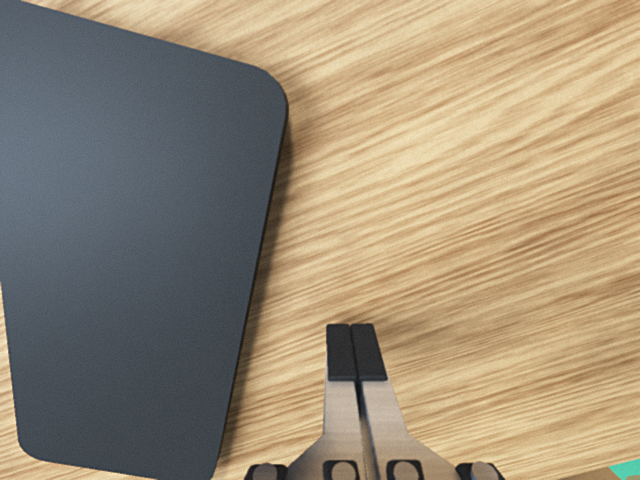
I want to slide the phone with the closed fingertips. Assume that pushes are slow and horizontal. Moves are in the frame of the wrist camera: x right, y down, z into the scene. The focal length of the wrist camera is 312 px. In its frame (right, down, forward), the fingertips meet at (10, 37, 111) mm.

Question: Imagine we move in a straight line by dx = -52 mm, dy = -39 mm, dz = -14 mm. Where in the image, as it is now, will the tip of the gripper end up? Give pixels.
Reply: (188, 231)

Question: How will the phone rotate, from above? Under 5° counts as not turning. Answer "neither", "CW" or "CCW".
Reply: CCW
